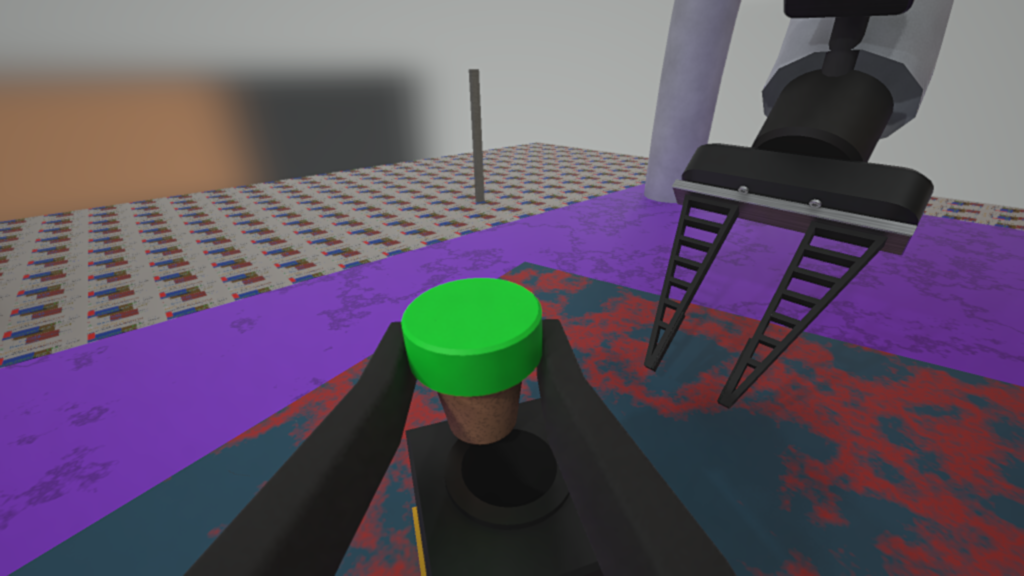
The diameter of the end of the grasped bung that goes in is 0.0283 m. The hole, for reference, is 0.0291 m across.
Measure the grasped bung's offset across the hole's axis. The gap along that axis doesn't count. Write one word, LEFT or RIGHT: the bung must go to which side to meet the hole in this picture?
RIGHT

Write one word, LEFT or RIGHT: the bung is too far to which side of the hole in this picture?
LEFT

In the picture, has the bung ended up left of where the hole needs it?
Yes

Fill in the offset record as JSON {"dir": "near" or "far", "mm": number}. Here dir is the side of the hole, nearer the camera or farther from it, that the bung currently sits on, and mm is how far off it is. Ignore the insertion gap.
{"dir": "far", "mm": 16.0}

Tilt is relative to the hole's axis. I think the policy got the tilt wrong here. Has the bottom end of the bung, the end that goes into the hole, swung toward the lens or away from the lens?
away

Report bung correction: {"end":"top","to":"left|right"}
{"end":"top","to":"right"}

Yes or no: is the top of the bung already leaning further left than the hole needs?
yes

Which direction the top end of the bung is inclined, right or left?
It is inclined to the left.
